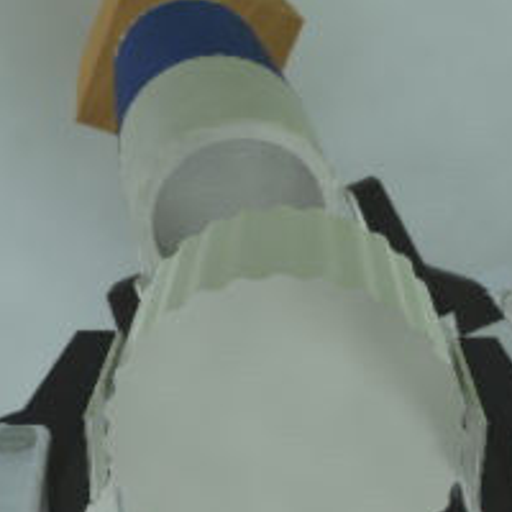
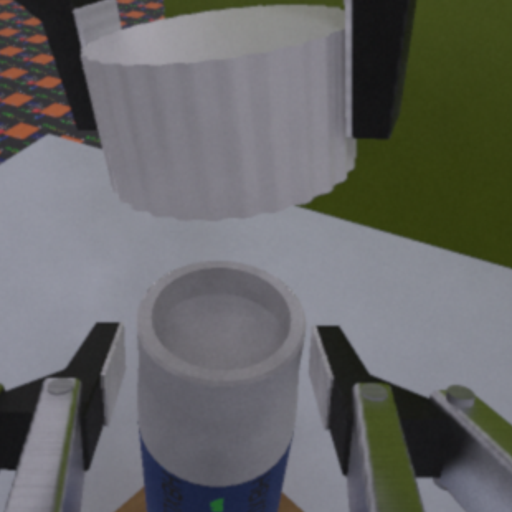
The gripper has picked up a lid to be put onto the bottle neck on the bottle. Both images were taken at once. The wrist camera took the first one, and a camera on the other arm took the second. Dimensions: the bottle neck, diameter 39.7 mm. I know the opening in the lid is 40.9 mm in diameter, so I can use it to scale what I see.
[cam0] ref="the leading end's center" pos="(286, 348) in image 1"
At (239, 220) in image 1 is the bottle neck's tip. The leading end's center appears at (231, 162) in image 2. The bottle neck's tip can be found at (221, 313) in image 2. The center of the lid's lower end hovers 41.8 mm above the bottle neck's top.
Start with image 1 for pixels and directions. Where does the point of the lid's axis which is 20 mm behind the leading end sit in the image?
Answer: (285, 424)
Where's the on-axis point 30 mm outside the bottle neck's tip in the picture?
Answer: (266, 300)
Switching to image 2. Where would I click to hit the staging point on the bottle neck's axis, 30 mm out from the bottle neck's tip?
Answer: (226, 209)
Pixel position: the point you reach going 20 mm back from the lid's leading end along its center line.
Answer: (218, 52)
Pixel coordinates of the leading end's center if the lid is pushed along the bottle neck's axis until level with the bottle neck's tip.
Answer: (222, 319)
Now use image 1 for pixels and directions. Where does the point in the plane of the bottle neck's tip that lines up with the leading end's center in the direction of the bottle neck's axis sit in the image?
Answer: (245, 226)
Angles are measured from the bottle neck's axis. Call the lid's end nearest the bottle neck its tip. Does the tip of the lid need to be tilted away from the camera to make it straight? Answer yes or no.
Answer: no
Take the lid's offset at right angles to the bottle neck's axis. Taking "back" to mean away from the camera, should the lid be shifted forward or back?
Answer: forward
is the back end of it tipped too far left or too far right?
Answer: left
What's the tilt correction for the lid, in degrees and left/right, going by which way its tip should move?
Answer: 9° left
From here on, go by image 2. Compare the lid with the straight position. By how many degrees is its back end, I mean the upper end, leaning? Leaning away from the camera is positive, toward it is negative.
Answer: +8°
